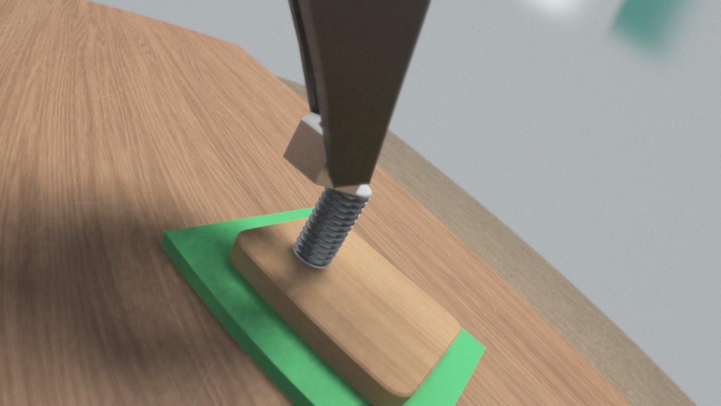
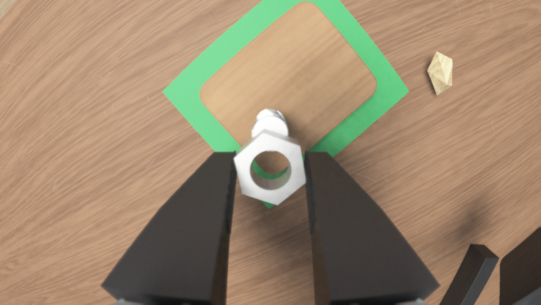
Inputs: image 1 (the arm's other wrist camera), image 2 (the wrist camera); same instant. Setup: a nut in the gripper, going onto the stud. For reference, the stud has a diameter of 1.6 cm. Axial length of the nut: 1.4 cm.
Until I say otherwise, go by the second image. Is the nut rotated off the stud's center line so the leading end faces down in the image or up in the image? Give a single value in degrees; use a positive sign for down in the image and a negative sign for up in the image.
0
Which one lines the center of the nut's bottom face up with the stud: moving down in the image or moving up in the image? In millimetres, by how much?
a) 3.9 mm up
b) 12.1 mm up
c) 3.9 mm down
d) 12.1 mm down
b
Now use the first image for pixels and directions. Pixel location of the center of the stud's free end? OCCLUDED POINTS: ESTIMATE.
(353, 182)
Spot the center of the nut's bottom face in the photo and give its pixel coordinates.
(322, 169)
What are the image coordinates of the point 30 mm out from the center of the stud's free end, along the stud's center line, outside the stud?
(397, 106)
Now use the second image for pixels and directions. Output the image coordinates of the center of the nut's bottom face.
(270, 161)
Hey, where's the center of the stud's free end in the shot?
(270, 133)
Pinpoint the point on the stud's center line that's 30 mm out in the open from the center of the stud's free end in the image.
(270, 149)
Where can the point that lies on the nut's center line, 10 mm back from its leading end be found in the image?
(270, 168)
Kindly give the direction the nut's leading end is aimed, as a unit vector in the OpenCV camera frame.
[0.00, -0.23, 0.97]
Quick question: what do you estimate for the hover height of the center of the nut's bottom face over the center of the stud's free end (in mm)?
0.1 mm
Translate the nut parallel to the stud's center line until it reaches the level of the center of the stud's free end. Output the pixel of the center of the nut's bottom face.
(270, 161)
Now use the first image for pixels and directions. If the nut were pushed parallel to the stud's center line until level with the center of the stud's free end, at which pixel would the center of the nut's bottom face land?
(321, 170)
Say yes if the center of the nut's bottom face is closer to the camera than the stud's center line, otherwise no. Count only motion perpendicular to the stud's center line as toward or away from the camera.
Yes
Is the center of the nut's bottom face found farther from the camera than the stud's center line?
No
